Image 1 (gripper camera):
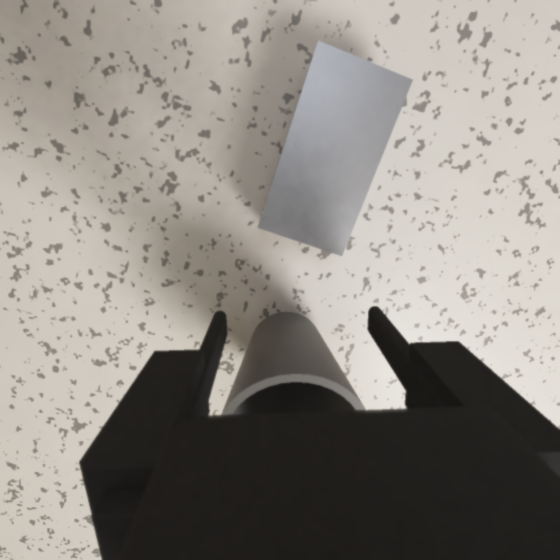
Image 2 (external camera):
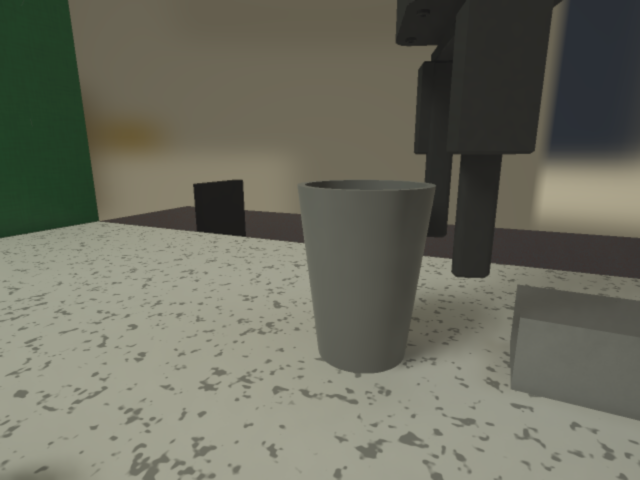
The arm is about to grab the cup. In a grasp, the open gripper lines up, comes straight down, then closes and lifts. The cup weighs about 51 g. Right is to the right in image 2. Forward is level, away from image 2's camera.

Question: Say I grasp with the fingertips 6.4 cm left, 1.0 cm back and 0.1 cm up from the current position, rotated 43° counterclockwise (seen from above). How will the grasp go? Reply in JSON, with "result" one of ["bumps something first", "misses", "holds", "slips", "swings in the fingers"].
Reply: {"result": "slips"}
